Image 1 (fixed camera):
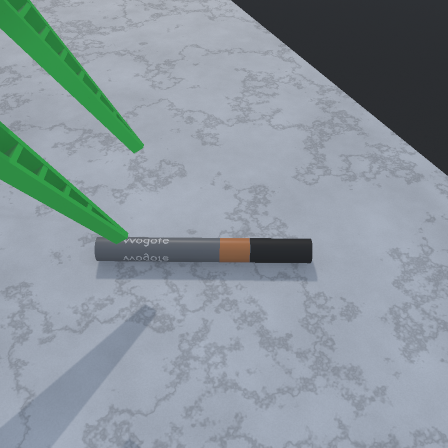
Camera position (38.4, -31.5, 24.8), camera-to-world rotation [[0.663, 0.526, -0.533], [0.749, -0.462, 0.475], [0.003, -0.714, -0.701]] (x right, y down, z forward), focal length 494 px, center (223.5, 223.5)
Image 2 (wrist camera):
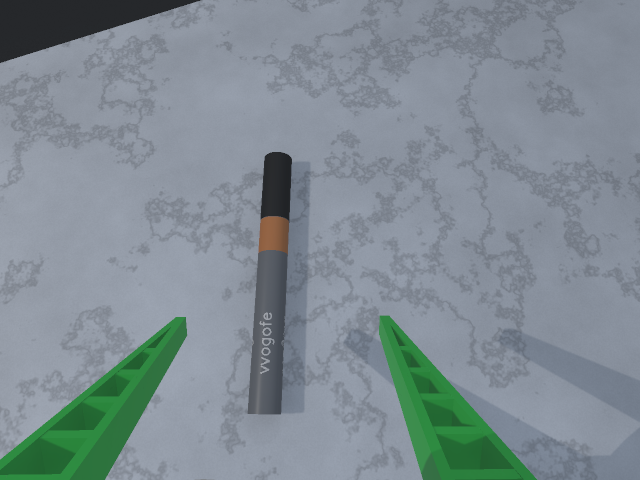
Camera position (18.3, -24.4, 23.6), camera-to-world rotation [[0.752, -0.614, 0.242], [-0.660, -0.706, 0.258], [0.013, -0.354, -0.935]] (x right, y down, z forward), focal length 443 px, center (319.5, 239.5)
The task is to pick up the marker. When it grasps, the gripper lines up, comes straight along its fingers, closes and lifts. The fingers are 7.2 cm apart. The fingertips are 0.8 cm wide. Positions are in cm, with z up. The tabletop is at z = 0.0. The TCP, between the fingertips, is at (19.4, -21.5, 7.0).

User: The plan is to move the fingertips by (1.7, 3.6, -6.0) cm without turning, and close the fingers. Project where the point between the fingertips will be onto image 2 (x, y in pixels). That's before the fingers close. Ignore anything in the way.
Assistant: (271, 272)

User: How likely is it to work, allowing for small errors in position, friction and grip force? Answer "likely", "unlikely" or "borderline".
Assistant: likely

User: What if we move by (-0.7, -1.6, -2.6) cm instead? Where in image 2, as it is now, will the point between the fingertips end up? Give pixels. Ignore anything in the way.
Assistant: (298, 375)

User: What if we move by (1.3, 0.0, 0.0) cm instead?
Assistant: (309, 303)
